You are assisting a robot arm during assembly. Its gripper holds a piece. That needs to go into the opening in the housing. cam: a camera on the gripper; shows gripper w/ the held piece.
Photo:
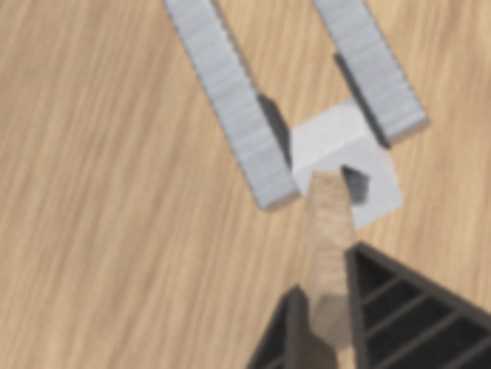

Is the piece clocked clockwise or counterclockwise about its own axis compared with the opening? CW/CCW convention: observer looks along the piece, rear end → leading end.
Counterclockwise
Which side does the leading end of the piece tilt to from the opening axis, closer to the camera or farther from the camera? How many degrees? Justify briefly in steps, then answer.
Leading end at (327, 188)
50 mm back along its center line: (337, 290)
If it were straight, that would be at (347, 329)
The difference has a component of 38.7 px closer to the camera
At about 7.03 px/mm, that's 38.7 / 7.03 = 5.5 mm
Its rear end leans asin(5.5 / 50) = 6° that way, so its leading end points farther from the camera
Final answer: 6° farther
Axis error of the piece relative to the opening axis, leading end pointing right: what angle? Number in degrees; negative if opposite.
1
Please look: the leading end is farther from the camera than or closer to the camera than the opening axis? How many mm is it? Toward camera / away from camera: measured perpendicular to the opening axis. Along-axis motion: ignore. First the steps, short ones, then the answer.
Leading end at (327, 188), opening at (348, 188)
Gap along the axis ≈ 13.6 mm
Pushed straight in, it lands at (323, 160)
Its miss has a component of 31.2 px closer to the camera
Scale that way ≈ 5.1 px/mm
Offset = 31.2 / 5.1 = 6.1 mm
Final answer: 6.1 mm closer
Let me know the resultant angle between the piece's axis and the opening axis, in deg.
6
